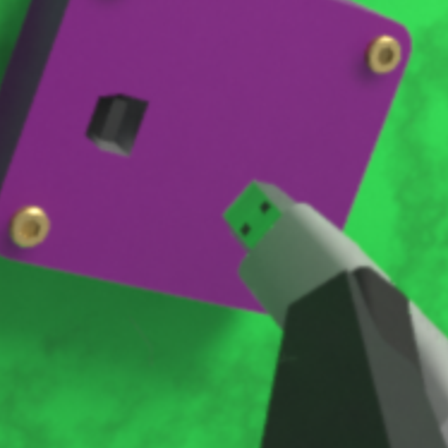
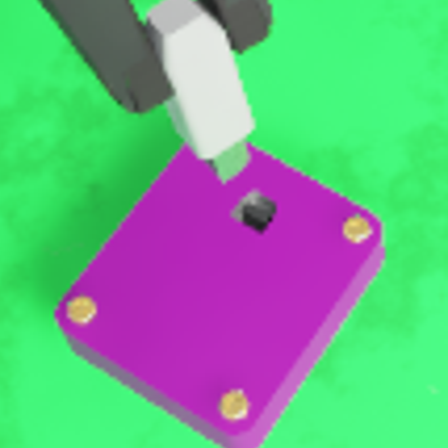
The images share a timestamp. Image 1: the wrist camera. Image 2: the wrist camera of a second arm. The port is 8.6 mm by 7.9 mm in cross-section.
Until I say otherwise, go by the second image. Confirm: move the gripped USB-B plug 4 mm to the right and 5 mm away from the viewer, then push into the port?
No. Tilt the gripped USB-B plug's back end 4° to the right and 4° toward the viewer, pivoting on its tip. Turn it 20° anticlockwise, as seen from its back end. Then make that move, and slide it straight in.
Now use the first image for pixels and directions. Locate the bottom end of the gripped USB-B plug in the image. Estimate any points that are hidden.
(256, 212)
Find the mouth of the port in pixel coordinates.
(115, 122)
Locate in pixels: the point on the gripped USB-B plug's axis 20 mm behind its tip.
(327, 293)
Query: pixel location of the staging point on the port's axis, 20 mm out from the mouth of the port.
(168, 168)
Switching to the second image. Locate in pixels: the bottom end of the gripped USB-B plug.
(227, 159)
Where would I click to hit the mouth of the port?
(255, 210)
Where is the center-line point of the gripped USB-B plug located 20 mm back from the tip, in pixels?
(207, 104)
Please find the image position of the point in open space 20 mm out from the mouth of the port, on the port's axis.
(247, 168)
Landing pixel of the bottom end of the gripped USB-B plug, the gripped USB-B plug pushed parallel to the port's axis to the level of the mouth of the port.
(243, 233)
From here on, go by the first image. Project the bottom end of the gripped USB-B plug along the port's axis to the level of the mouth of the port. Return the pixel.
(153, 126)
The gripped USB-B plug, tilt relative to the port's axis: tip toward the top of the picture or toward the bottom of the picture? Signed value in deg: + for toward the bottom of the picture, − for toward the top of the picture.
-6
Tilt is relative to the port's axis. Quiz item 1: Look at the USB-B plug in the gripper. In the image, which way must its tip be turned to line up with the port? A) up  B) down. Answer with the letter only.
B
